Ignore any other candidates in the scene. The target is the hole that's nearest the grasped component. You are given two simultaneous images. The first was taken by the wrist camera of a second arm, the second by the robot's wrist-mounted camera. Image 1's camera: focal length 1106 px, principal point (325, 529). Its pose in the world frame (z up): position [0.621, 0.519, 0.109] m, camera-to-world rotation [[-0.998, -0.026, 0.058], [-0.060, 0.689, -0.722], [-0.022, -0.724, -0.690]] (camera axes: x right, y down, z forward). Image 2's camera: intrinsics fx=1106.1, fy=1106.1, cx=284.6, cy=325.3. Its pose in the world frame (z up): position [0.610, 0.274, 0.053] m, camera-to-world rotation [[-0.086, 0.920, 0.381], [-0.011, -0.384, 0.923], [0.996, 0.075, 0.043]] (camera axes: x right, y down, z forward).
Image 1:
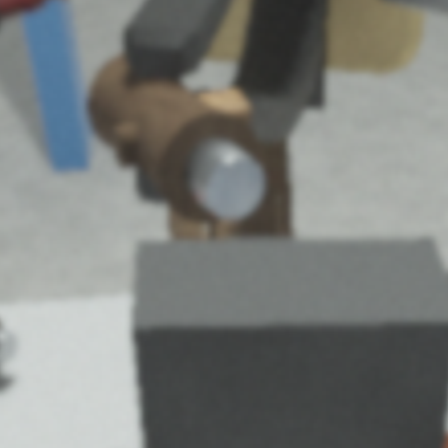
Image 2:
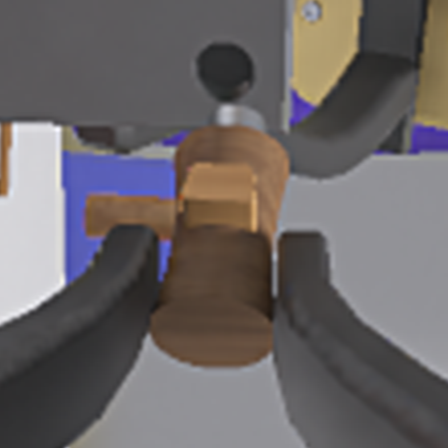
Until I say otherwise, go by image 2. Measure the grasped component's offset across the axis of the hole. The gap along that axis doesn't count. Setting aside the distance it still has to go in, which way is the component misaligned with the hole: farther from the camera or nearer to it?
Nearer
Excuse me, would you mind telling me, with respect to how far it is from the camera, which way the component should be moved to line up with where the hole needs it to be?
Farther from the camera
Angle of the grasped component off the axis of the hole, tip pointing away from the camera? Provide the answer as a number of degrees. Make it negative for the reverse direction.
-25
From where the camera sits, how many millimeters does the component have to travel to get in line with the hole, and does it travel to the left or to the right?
3 mm, to the left
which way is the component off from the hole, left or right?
right
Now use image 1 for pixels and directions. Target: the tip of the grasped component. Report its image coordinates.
(235, 188)
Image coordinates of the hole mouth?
(232, 318)
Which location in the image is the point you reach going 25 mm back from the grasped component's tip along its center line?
(148, 114)
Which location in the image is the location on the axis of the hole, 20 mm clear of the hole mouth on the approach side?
(227, 225)
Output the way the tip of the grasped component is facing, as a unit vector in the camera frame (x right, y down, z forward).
[0.50, 0.58, -0.65]
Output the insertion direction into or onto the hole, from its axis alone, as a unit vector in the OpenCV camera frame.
[0.09, 0.67, -0.74]
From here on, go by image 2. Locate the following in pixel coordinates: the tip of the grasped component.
(236, 126)
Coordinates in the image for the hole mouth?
(224, 72)
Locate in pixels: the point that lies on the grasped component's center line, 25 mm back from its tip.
(216, 299)
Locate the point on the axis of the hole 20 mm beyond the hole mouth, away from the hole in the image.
(211, 125)
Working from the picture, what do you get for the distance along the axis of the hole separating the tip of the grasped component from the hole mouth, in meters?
0.023 m
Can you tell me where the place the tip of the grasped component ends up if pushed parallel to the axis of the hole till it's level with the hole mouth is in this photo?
(247, 65)
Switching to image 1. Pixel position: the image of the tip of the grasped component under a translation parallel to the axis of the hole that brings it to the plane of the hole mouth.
(242, 290)
